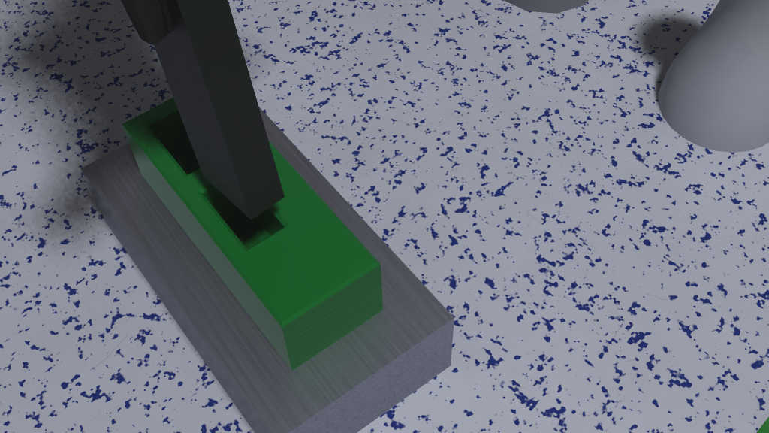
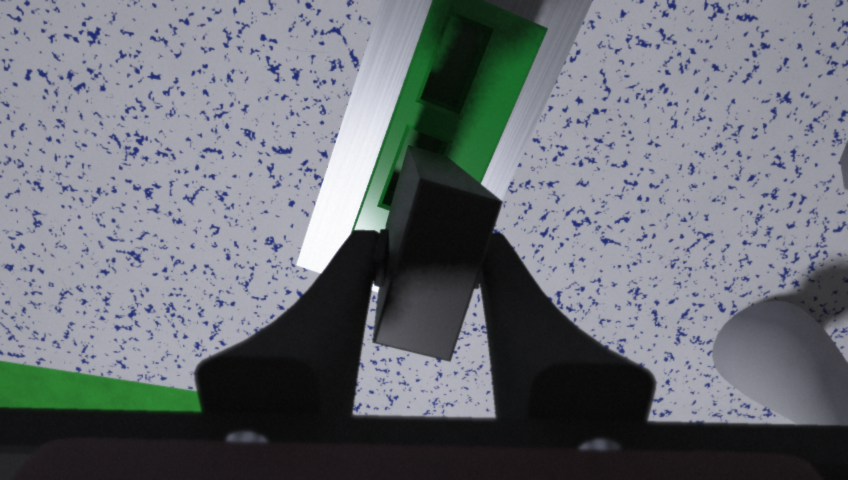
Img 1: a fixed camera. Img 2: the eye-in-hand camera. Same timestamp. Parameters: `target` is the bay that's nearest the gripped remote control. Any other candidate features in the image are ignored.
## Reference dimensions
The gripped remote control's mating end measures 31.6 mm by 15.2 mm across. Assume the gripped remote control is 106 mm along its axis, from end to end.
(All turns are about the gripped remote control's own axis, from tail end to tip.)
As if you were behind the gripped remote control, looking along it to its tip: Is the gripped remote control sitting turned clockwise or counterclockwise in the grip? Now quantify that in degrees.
15° clockwise
